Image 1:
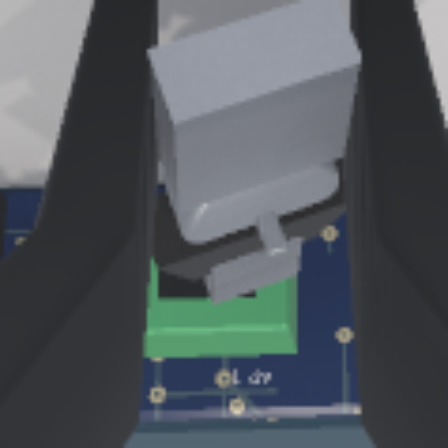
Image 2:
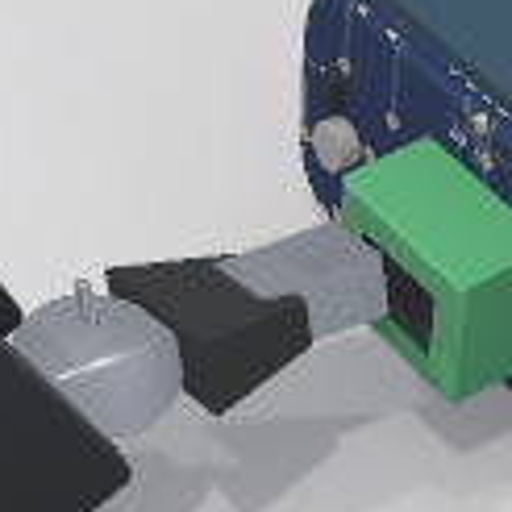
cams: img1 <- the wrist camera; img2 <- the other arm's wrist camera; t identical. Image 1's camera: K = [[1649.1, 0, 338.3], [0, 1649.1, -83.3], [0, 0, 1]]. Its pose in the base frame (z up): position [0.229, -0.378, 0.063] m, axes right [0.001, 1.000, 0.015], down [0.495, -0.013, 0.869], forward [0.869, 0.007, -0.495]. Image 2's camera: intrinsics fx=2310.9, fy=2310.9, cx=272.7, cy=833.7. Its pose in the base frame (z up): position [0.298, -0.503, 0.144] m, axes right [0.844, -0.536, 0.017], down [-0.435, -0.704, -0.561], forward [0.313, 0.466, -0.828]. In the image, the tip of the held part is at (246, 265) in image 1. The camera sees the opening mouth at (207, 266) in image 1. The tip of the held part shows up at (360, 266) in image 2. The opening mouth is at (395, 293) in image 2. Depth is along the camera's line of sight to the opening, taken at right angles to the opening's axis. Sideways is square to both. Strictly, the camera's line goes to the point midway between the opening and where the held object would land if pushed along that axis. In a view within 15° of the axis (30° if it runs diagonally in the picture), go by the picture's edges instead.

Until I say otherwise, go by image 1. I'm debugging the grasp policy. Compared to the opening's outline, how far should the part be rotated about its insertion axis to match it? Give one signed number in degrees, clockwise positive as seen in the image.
20°
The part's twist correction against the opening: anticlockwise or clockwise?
The twist correction is clockwise.
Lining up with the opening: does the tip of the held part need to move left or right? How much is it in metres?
0.0035 m left
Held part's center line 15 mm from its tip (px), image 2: (198, 326)
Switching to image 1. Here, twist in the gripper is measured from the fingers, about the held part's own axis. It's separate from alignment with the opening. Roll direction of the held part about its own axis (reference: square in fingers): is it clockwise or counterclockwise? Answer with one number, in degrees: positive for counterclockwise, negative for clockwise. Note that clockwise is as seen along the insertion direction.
20
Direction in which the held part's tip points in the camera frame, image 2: [0.88, -0.39, 0.28]
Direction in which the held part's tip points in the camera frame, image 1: [-0.06, 0.49, 0.87]
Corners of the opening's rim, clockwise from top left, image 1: (159, 236), (257, 233), (256, 296), (157, 299)
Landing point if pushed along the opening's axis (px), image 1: (247, 268)
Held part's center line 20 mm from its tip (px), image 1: (249, 193)
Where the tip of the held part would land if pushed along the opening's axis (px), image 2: (367, 263)
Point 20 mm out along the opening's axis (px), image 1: (178, 194)
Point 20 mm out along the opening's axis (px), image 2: (193, 394)
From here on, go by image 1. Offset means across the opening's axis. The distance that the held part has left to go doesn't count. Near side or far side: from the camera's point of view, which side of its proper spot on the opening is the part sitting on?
Near side
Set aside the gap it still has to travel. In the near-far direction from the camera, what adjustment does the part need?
Move it farther from the camera.
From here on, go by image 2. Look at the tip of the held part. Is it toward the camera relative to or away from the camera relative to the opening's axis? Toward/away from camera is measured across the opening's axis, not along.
Away
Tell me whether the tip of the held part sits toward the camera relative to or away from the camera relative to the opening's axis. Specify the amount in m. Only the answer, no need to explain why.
0.0022 m away
